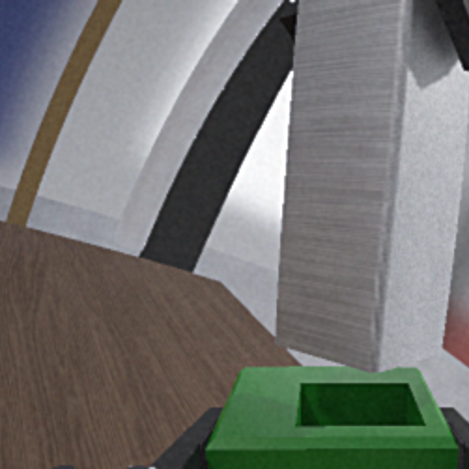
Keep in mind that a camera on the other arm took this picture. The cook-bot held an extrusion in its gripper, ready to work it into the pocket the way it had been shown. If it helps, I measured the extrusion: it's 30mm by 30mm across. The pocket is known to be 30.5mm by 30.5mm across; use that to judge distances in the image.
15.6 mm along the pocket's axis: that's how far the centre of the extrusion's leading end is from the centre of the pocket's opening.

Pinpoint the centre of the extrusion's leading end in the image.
[359, 347]

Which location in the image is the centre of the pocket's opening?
[357, 402]

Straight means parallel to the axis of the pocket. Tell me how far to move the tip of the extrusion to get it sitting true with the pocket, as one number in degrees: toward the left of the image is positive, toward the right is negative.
-4°

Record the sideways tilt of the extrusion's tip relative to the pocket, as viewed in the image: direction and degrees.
Left, 4°

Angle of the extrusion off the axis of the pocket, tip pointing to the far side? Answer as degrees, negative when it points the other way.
-1

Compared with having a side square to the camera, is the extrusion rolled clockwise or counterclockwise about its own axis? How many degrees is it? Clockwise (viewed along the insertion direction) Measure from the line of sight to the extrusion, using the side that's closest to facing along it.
36° clockwise

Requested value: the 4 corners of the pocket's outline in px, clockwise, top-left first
[300, 382], [408, 383], [426, 426], [295, 426]

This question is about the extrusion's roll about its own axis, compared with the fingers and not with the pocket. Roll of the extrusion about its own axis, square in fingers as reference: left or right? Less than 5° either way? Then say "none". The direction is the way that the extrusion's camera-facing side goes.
none

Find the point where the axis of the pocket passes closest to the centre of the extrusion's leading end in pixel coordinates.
[358, 343]

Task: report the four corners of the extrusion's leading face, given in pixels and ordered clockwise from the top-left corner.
[270, 343], [349, 328], [444, 353], [374, 374]

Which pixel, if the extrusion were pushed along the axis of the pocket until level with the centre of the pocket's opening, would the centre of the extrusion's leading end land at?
[358, 408]

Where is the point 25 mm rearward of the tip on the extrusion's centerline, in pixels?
[369, 243]

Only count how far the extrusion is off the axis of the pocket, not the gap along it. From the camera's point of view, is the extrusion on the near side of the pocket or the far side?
The near side.

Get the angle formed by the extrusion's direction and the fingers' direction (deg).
39

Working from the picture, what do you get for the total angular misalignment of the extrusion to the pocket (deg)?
4
